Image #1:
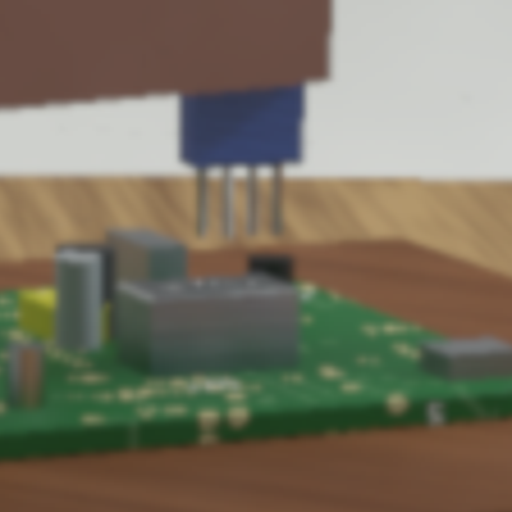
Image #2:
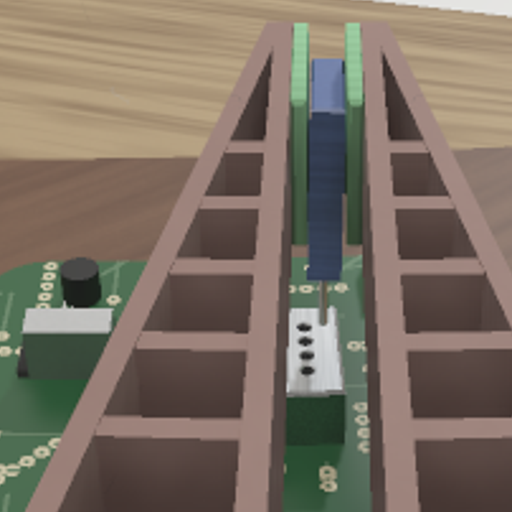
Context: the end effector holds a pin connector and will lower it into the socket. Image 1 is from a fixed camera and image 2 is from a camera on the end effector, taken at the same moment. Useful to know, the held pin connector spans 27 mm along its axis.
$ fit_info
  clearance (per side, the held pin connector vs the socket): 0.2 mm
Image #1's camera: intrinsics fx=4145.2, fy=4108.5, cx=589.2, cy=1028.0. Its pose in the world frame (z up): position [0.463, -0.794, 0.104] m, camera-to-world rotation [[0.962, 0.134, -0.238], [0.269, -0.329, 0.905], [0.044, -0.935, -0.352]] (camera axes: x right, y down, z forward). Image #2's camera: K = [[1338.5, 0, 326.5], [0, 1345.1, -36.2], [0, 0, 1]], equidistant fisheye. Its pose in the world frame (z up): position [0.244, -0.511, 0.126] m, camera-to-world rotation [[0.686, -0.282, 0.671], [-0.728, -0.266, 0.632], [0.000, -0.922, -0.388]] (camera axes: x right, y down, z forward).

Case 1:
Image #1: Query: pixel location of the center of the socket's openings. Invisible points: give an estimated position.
(208, 284)
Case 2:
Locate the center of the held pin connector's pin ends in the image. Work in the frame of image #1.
(239, 236)
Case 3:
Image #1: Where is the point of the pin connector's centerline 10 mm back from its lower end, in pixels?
(241, 128)
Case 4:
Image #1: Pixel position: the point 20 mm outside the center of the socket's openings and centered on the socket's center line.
(210, 69)
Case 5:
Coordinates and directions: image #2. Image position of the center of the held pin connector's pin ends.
(322, 301)
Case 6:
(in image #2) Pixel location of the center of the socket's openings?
(305, 348)
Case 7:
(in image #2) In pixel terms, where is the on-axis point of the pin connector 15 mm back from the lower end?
(325, 187)
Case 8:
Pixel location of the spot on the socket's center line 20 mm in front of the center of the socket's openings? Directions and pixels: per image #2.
(304, 197)
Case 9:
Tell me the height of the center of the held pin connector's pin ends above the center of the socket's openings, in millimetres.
4.8
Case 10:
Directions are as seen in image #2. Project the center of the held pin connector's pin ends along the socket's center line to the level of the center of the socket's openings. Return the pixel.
(323, 335)
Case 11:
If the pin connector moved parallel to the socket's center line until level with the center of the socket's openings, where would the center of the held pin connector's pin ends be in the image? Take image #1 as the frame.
(238, 287)
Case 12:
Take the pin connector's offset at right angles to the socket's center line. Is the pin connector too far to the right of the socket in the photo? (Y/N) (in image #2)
Y
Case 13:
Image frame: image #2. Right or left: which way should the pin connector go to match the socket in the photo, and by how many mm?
Left, 1.9 mm
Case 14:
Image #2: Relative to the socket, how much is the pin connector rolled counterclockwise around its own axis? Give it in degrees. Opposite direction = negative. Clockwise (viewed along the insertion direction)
-3
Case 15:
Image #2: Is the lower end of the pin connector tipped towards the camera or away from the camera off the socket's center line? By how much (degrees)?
0°
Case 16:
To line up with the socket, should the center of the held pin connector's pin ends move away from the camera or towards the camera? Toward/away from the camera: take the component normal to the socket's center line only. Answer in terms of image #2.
Towards
